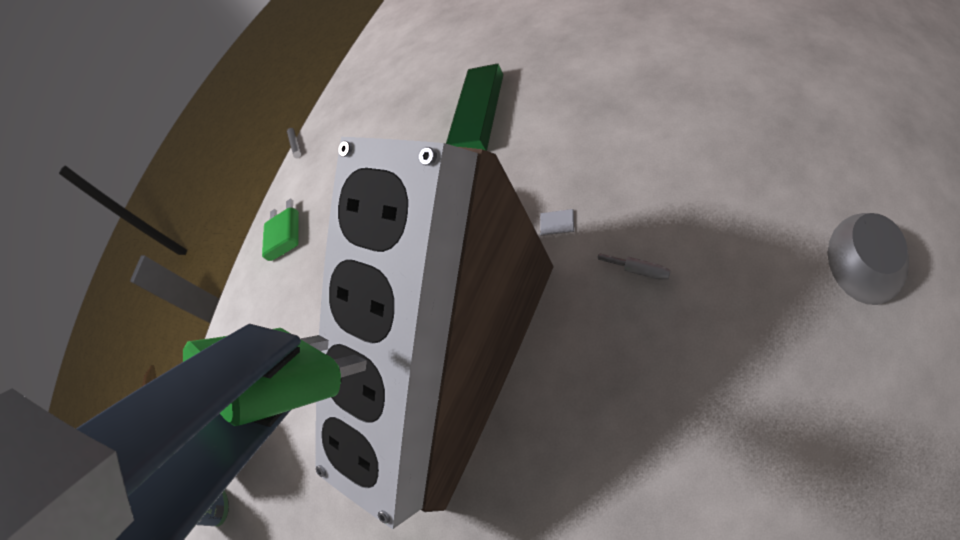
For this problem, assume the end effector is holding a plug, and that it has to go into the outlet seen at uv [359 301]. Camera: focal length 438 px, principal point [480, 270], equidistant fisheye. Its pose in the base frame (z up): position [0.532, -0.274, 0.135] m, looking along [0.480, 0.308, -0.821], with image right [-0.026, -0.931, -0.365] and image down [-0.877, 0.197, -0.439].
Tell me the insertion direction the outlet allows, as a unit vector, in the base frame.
[0.45, -0.24, -0.86]
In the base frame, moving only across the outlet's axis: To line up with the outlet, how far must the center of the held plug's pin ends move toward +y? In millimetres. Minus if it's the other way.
5
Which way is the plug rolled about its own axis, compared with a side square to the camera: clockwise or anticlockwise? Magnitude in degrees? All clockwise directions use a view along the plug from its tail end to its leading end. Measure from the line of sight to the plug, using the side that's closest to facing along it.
Clockwise, 29°
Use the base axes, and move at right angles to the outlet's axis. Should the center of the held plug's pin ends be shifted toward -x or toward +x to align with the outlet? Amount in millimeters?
+x, 17 mm
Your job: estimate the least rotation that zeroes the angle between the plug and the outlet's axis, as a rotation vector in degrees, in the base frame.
[-1, -1, 0]
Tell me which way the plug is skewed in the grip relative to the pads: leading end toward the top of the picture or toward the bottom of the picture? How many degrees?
0°
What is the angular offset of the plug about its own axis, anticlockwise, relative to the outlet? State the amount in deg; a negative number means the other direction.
0
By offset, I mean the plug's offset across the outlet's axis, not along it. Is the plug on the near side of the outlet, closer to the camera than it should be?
Yes
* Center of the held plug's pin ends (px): [341, 351]
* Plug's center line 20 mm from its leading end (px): [300, 361]
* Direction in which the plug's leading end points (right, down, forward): [0.52, -0.04, 0.86]
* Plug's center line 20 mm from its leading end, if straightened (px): [300, 362]
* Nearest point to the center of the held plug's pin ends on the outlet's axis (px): [324, 306]
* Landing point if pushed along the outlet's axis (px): [376, 342]
